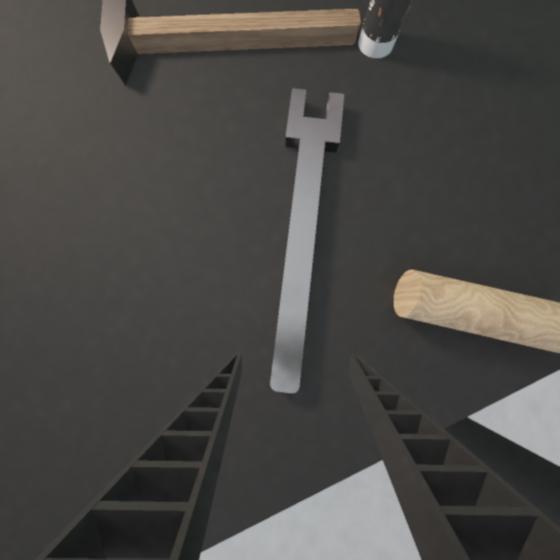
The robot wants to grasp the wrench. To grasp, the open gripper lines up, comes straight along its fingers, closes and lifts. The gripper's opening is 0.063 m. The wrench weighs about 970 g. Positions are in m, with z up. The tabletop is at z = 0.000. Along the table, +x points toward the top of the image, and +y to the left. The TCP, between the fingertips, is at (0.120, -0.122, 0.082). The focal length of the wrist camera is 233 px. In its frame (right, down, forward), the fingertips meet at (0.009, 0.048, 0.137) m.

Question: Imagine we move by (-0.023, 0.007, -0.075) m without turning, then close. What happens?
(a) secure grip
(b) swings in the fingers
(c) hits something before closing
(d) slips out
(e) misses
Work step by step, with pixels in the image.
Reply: Open fingertips: (247, 372) and (317, 373)
Their height above the table: 0.007 m
Way in: clear.
The fingers overlap it by 0.011 m from their tips.
Width at the pads: 0.026 m
Once gripped, the pads press on it head-on.
Weight: about 970 g
Center of mass: (303, 215)
That's more twist than the pads can resist.
Answer: b

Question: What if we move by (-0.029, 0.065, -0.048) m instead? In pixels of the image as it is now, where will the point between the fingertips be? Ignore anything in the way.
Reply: (207, 389)

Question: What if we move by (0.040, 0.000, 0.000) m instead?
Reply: (294, 293)

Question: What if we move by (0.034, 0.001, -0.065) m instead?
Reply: (288, 307)

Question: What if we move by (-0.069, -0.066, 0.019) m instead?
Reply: (442, 524)

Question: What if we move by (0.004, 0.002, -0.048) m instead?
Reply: (288, 344)

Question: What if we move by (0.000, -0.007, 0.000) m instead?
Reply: (308, 362)

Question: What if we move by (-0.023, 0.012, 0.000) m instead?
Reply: (275, 404)
